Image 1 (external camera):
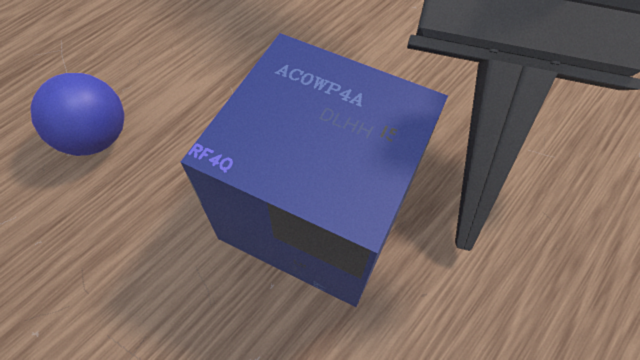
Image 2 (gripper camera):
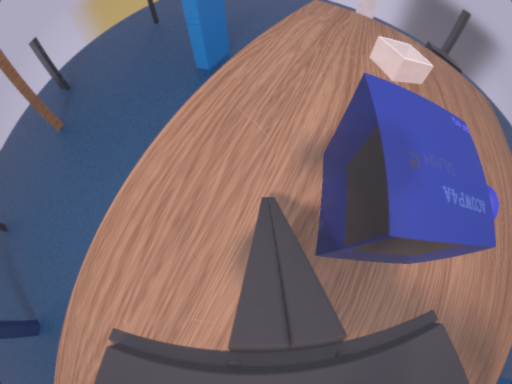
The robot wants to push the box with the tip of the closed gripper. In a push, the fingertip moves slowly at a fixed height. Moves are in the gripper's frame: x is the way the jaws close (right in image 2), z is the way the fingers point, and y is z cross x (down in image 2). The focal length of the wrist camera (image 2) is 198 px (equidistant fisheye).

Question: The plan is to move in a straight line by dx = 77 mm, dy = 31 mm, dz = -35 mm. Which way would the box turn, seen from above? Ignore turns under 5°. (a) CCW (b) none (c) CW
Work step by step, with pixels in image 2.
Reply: The push goes from [267, 200] to [363, 252].
In image 2, it goes mostly right.
The center of mass is at [401, 189]. Projected to the push's height, it's at [376, 205].
The push's line passes below the center of mass.
Pushing right, below the center of mass, turns it counterclockwise.
Answer: a

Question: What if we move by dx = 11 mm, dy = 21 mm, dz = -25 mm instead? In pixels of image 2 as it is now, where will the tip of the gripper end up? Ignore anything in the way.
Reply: [284, 240]

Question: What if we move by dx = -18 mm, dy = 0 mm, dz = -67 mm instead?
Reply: [241, 266]
